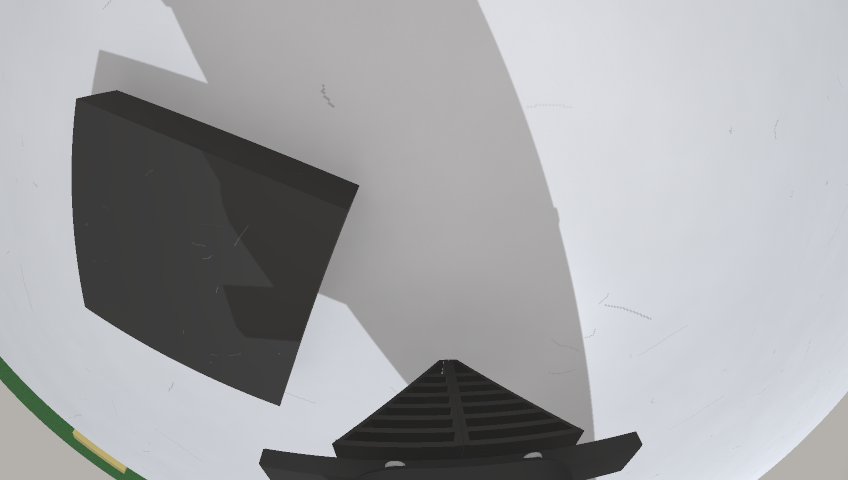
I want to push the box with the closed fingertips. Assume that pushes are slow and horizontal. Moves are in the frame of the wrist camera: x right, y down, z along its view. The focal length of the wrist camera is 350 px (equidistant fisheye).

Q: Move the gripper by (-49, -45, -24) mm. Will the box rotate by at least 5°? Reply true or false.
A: true

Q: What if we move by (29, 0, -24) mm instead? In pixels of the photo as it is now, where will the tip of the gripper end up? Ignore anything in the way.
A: (544, 387)

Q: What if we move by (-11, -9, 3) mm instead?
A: (418, 341)

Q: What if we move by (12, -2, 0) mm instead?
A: (481, 360)
